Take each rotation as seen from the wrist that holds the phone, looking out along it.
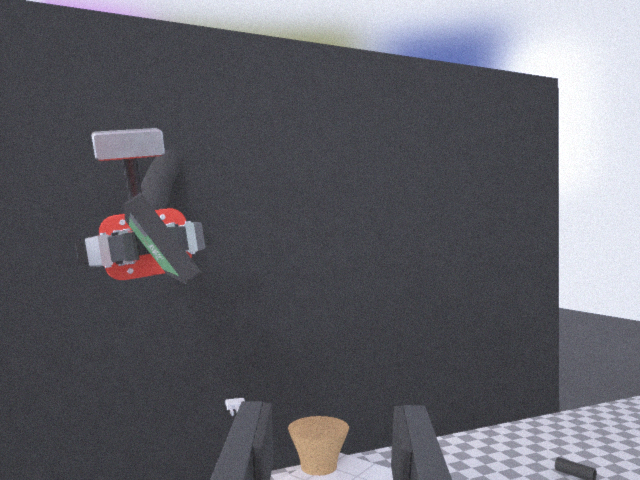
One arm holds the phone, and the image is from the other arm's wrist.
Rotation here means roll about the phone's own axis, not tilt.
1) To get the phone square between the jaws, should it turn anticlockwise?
yes
